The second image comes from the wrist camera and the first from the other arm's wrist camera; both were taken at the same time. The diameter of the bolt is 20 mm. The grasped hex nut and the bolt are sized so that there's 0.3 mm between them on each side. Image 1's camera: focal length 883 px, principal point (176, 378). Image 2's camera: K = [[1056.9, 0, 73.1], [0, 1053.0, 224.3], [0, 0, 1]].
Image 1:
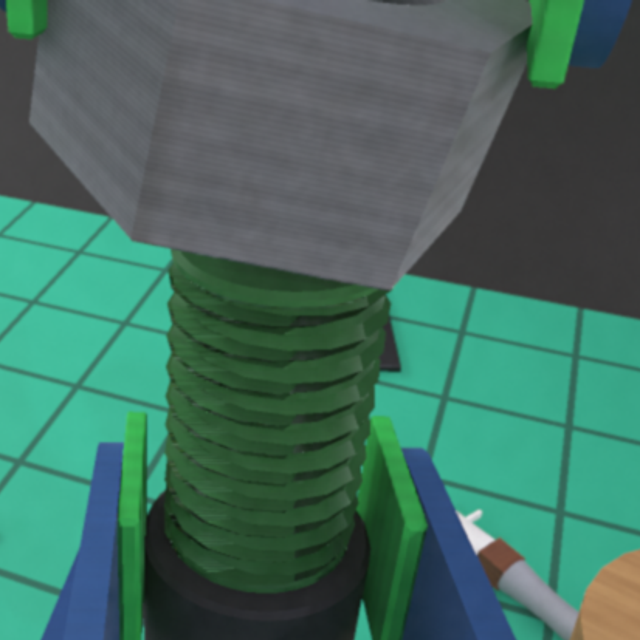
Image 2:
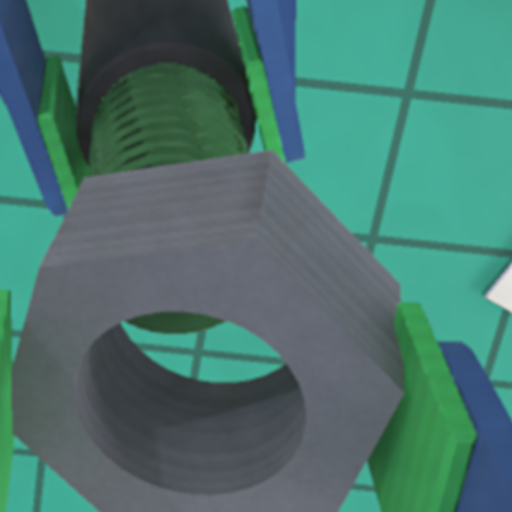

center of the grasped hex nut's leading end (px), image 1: (250, 171)
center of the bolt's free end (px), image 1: (282, 242)
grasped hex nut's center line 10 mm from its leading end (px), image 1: (283, 52)
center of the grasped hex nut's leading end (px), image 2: (212, 301)
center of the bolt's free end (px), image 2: (176, 266)
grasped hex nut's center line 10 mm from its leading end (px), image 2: (198, 360)
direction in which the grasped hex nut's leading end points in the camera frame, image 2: [0.24, -0.49, 0.84]
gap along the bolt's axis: 5.8 mm
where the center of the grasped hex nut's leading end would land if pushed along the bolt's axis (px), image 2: (208, 269)
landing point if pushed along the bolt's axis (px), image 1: (245, 236)

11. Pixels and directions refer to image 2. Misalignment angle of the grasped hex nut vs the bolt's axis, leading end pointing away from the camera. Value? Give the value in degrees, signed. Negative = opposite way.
3

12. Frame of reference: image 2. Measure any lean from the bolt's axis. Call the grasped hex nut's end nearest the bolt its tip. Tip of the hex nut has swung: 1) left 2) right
2

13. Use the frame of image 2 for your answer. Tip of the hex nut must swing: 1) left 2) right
1

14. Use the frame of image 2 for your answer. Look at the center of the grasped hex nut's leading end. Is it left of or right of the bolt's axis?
right

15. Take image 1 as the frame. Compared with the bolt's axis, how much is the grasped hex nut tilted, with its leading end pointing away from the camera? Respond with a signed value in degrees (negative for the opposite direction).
3

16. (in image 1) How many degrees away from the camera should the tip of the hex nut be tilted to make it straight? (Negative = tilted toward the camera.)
-3°

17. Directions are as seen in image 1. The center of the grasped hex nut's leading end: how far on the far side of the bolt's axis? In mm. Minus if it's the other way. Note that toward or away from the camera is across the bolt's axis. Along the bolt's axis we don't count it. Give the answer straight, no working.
0.9
